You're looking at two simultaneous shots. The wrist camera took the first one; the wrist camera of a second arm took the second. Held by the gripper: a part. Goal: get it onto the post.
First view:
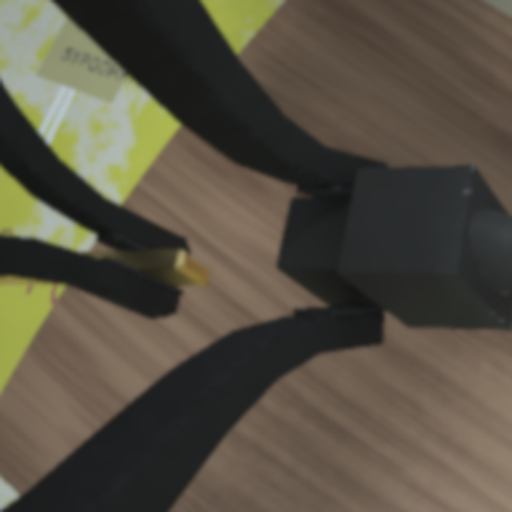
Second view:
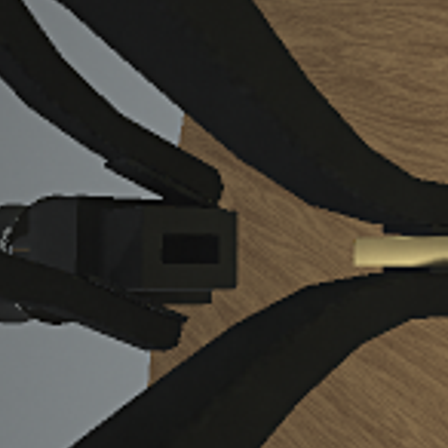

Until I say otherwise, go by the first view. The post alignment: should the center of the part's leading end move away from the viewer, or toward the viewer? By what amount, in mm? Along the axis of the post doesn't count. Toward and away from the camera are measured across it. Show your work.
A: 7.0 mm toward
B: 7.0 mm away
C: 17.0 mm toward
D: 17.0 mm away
The first view: leading end at [308, 253], post at [196, 268]
The second view: leading end at [191, 248], post at [376, 252]
Let g be the gap along the axis, d the offset away from the first view's camera, and s the offset downward in the first view
s ≈ -2.0 mm
In the first view it looks 14.7 mm out along the axis: 0.76 g + 0.65 d + 0.01 s = 14.7
In the second view it looks 22.9 mm out along the axis: 0.7 g - 0.66 d - 0.28 s = 22.9
Solving: g = 25.3 mm, d = -7.0 mm
Answer: B
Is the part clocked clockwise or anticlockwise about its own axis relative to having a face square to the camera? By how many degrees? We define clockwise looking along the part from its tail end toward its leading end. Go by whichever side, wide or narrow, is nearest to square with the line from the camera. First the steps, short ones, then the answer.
Across its leading end, its midline runs from [301, 288] to [315, 218]
Square to the camera, that would run from [308, 290] to [309, 215]
So it's rolled about 21° clockwise
Answer: 21 degrees clockwise
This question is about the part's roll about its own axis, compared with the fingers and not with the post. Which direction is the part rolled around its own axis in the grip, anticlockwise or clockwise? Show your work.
Across its leading end, its midline runs from [301, 288] to [315, 218]
Square in the fingers, that would run from [308, 290] to [309, 215]
So it's rolled about 20° clockwise
Answer: Clockwise
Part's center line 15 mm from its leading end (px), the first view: [412, 252]
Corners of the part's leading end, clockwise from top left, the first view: [289, 195], [339, 239], [327, 306], [274, 268]
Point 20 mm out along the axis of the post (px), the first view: [304, 268]
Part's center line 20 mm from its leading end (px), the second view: [114, 254]
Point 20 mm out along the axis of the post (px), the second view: [263, 254]
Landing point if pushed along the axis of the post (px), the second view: [327, 244]
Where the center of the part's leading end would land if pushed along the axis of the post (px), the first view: [166, 254]
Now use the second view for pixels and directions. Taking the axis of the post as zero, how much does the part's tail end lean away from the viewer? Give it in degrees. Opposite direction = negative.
3
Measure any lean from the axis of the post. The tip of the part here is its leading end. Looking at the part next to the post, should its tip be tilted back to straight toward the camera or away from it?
Its tip should be tilted back away from the camera.
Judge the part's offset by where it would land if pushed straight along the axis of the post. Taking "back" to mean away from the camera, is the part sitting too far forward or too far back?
too far forward
